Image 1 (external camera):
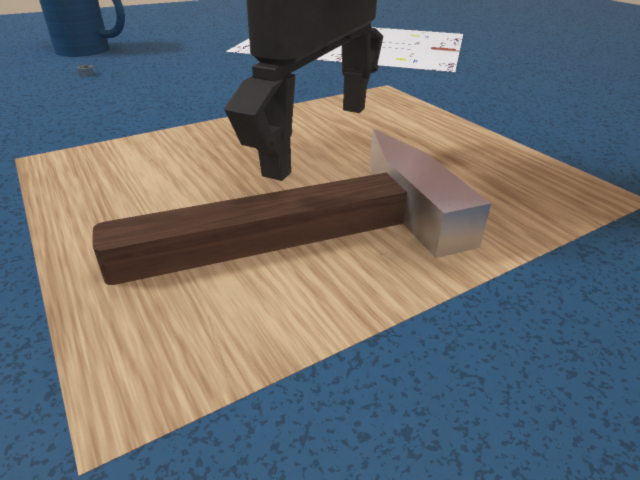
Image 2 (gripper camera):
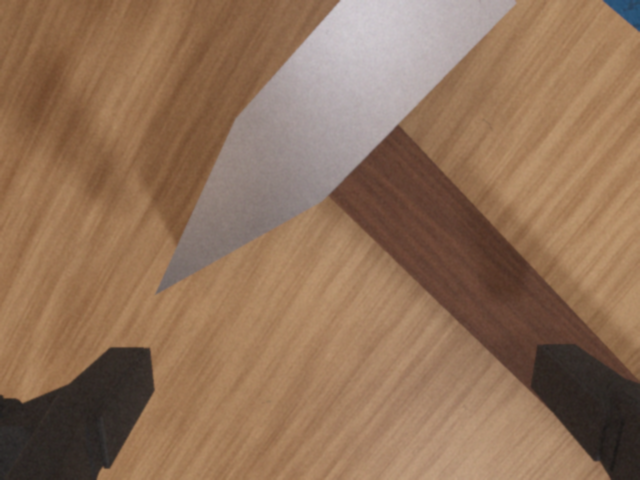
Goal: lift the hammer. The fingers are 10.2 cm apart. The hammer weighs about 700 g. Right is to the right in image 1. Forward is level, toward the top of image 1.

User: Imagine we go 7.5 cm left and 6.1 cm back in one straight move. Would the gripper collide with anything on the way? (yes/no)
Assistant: no
